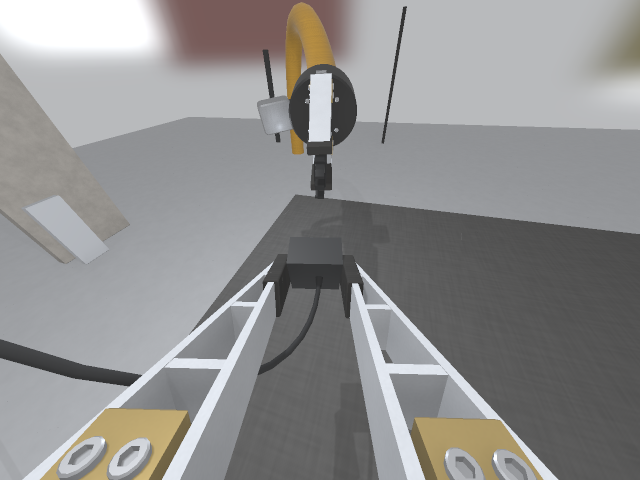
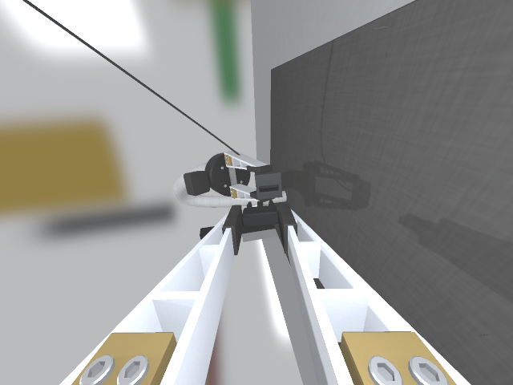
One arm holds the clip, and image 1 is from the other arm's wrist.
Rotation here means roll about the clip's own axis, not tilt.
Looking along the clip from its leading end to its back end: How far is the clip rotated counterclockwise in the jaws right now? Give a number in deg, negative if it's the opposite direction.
-3
